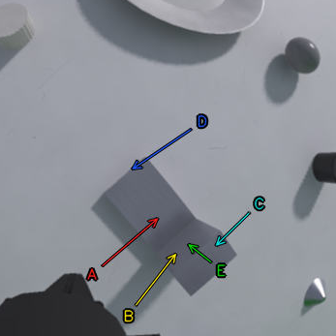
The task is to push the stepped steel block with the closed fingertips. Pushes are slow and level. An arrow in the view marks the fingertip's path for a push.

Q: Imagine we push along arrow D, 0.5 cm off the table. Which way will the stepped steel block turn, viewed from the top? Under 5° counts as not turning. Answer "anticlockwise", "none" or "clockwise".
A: anticlockwise
